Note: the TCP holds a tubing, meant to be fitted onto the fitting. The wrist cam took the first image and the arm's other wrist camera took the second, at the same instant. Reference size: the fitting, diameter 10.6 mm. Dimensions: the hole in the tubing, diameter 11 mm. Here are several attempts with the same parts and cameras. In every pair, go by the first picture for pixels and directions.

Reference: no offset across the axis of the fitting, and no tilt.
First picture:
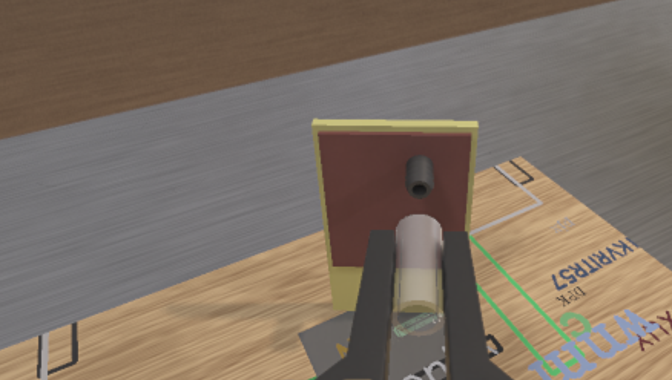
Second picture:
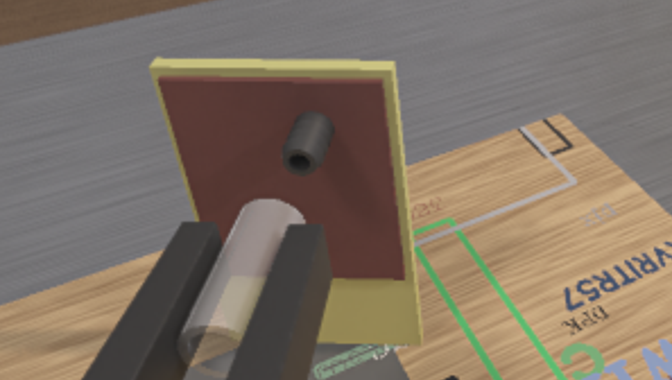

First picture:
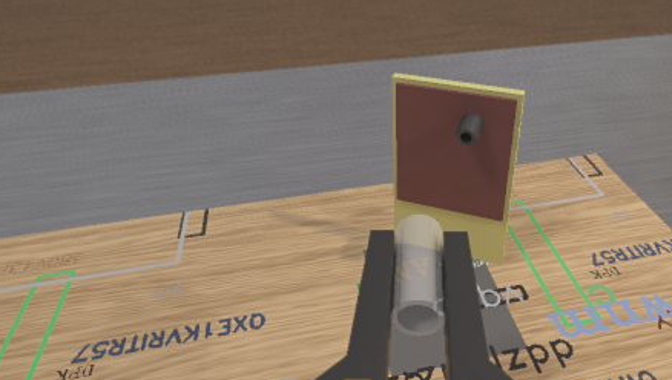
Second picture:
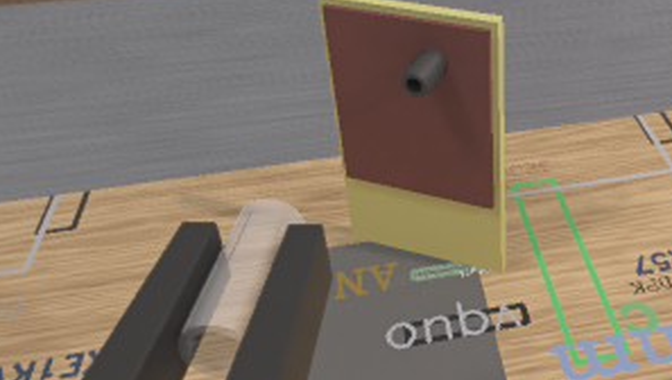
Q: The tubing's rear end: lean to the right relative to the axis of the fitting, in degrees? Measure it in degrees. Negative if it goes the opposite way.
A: 16
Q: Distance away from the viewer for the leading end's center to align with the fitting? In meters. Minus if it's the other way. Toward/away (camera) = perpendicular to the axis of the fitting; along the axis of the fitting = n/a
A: 0.0067
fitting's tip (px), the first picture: x=466, y=137
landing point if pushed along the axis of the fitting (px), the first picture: x=466, y=123
